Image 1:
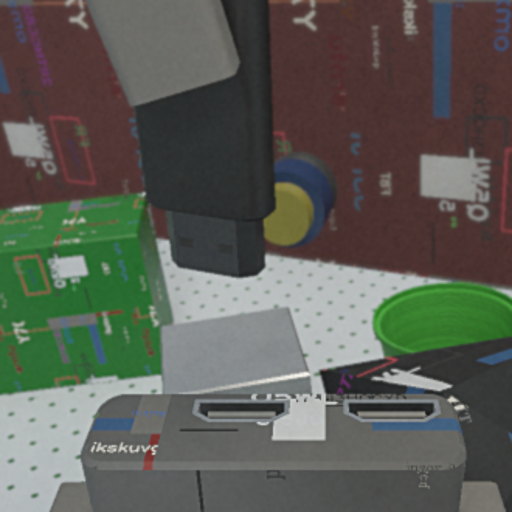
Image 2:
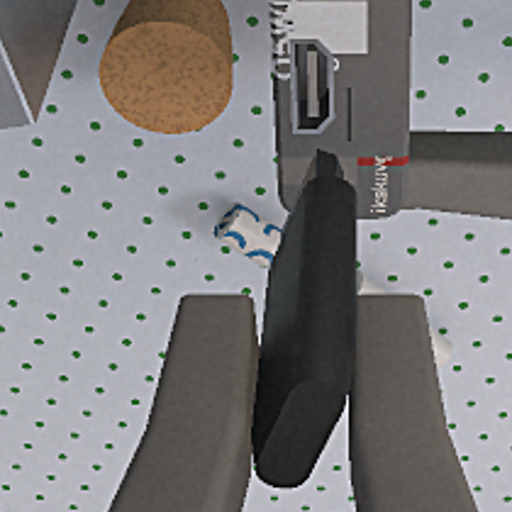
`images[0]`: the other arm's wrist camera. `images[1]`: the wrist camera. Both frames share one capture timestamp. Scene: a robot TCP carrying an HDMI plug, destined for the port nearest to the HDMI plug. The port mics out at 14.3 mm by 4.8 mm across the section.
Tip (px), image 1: (215, 267)
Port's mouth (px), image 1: (241, 410)
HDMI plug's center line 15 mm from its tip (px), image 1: (206, 163)
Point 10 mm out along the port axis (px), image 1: (237, 358)
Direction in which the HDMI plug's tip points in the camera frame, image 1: [0.00, 0.81, 0.59]
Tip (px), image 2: (314, 195)
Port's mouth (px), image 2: (312, 87)
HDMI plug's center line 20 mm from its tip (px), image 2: (308, 287)
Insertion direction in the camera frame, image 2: [0.01, -0.56, 0.83]
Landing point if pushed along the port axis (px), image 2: (320, 100)
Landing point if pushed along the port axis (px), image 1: (227, 414)
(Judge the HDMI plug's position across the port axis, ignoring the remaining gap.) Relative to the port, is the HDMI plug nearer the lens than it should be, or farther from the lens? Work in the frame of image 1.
Nearer
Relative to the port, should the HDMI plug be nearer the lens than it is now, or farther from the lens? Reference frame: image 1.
Farther
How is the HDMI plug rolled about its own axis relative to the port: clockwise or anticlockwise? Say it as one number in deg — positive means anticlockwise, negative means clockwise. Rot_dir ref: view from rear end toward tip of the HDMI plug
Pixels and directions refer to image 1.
-22
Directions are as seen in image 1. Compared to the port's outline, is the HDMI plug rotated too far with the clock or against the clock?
with
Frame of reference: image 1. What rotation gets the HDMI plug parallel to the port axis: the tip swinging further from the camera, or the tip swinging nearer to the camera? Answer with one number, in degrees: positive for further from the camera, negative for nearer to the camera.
0
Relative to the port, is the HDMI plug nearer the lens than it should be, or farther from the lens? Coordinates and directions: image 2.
Farther
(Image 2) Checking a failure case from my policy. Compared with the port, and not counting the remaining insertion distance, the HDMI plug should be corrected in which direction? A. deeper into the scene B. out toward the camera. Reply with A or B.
B
